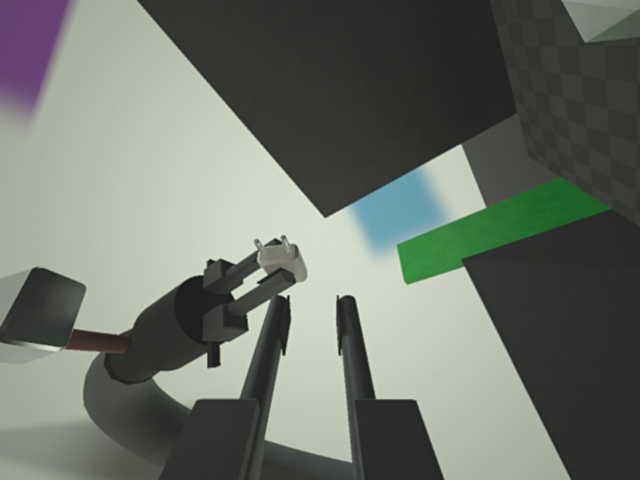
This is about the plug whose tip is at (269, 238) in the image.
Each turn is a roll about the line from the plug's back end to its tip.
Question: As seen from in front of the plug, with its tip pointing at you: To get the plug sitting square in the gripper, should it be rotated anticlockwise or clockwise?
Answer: Anticlockwise
